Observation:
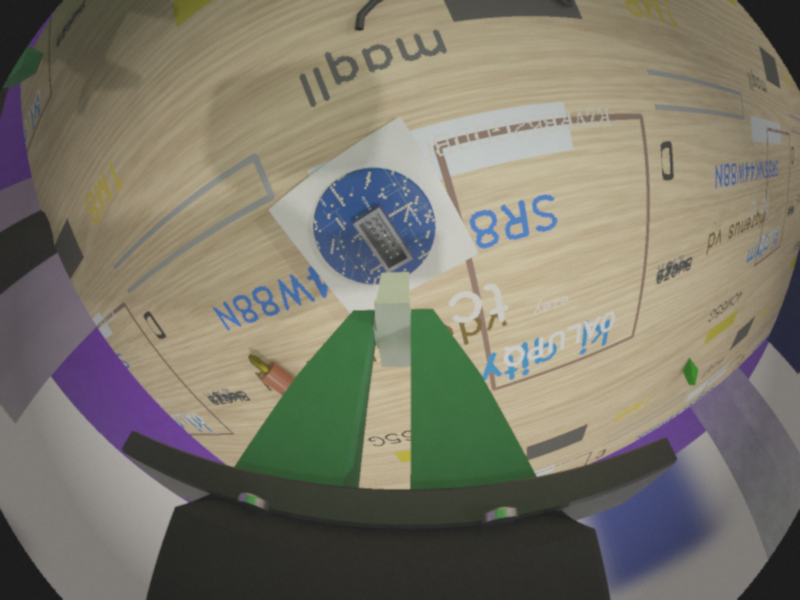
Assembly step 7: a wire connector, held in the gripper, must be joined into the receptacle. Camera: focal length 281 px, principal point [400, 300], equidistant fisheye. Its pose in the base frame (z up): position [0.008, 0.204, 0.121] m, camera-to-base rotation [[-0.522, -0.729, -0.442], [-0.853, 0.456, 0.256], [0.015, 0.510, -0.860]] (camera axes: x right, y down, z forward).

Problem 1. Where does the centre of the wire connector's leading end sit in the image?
[396, 300]

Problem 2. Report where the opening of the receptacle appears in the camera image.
[383, 241]

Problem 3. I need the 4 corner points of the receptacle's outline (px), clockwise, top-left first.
[358, 225], [378, 212], [407, 258], [388, 268]

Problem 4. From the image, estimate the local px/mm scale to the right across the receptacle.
2.6

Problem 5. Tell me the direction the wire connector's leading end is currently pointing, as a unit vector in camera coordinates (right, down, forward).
[0.03, -0.53, 0.85]

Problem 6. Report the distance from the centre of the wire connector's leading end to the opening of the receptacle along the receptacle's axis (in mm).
22.8 mm

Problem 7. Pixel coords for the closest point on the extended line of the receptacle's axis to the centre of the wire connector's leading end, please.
[380, 265]

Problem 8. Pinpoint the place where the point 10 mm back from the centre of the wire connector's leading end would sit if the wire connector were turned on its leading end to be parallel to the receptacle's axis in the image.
[397, 318]

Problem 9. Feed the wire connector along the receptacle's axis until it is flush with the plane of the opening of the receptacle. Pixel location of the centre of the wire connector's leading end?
[396, 271]

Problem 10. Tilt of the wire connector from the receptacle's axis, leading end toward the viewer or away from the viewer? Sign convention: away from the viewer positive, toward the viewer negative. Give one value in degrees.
-2

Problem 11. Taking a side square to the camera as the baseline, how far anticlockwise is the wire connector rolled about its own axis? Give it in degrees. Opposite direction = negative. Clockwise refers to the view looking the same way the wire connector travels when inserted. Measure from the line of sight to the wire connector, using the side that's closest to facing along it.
6

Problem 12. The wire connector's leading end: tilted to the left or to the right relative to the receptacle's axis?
Right

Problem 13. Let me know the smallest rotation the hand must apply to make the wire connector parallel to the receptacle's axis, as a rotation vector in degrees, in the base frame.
[3, 0, 0]

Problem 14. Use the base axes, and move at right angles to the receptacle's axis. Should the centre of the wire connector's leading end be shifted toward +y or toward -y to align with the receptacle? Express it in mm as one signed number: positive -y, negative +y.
2.4

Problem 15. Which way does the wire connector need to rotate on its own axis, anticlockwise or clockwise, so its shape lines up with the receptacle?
Anticlockwise

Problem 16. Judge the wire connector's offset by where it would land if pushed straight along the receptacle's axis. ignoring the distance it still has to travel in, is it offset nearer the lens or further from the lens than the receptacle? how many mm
further from the lens, 12.2 mm

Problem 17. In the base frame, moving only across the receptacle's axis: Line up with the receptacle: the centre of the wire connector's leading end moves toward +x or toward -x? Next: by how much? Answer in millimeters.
+x, 13.2 mm

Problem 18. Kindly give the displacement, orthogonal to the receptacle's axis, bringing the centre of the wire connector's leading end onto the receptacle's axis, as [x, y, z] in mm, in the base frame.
[13.2, -2.4, 0.0]

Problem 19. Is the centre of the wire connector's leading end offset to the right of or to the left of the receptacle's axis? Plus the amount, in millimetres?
Right, 5.5 mm
